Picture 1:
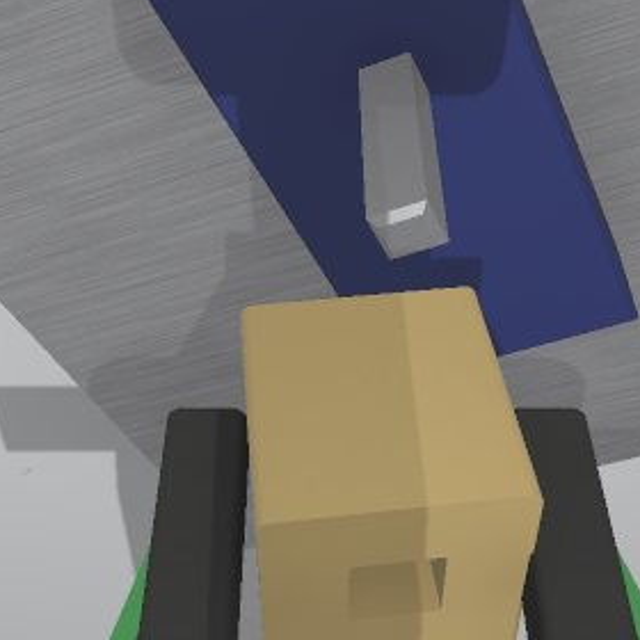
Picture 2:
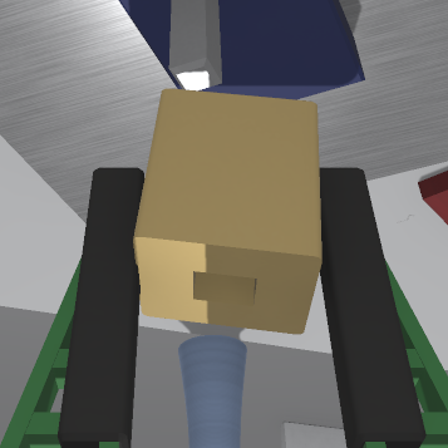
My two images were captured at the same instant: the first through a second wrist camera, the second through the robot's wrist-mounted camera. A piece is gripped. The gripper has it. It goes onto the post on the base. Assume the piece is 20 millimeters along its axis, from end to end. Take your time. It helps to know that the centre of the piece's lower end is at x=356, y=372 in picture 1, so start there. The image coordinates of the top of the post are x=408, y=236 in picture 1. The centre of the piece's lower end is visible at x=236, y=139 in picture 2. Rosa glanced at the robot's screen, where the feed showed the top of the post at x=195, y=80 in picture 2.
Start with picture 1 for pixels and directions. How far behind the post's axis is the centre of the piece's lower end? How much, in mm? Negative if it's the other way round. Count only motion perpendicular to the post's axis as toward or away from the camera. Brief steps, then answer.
Picture 1: leading end at x=356, y=372, post at x=408, y=236
Picture 2: leading end at x=236, y=139, post at x=195, y=80
Let g be the gap along the axis, d the offset away from picture 1's camera, and s the offset to the right in picture 1
s ≈ -5.6 mm
In picture 1 it looks 11.6 mm out along the axis: 0.72 g + 0.7 d + 0.03 s = 11.6
In picture 2 it looks 8.0 mm out along the axis: 0.74 g - 0.67 d + 0.05 s = 8.0
Solving: g = 13.7 mm, d = 2.7 mm
=> +2.7
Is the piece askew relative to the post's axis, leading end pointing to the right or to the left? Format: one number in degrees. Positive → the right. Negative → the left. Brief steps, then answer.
Leading end at x=356, y=372
20 mm back along its center line: x=396, y=587
If it were straight, that would be at x=364, y=596
The difference has a component of 32.8 px to the right
At about 13.61 px/mm, that's 32.8 / 13.61 = 2.4 mm
Its back end leans asin(2.4 / 20) = 7° that way, so its leading end points to the left
=> -7
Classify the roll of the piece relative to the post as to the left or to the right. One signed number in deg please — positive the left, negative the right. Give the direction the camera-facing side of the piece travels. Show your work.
Across its leading end, its midline runs from x=244, y=383 to x=466, y=362
Matched to the post, that would run from x=256, y=412 to x=460, y=332
So it's rolled about 24° to the right
=> -24
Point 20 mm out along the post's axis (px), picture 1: x=424, y=412
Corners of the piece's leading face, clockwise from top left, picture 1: x=239, y=304, x=475, y=283, x=458, y=432, x=249, y=453
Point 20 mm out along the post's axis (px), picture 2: x=196, y=194
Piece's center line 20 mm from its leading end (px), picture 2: x=224, y=287
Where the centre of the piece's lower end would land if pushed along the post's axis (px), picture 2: x=231, y=65
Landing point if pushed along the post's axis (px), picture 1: x=352, y=259
